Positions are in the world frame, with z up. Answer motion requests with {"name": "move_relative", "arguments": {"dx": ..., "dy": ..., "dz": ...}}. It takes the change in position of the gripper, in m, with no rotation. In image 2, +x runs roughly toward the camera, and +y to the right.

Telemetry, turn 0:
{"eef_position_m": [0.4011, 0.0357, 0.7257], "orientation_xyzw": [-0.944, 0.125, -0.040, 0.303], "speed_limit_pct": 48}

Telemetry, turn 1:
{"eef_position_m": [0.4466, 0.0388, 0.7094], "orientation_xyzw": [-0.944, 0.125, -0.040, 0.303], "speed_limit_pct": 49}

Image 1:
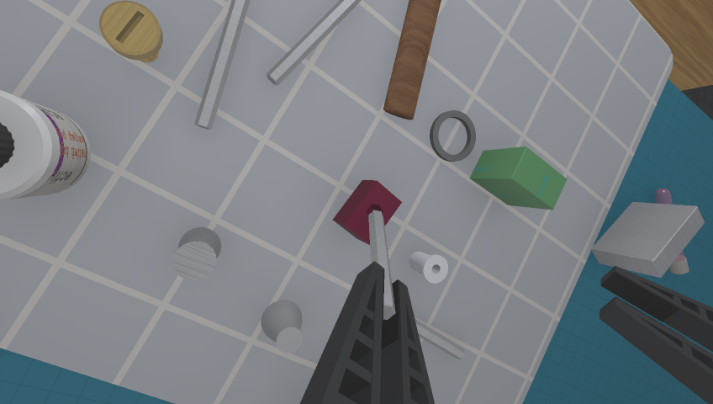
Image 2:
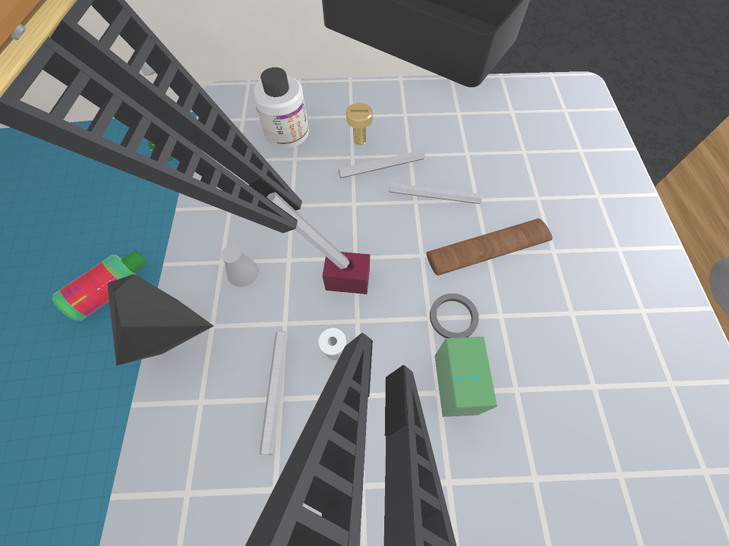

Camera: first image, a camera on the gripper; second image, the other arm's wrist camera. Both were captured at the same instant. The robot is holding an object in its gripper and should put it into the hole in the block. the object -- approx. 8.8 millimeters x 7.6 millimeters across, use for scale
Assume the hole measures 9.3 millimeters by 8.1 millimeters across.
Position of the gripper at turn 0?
[0.4011, 0.0357, 0.7257]

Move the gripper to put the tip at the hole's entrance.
{"name": "move_relative", "arguments": {"dx": -0.0002, "dy": 0.0019, "dz": -0.0030}}
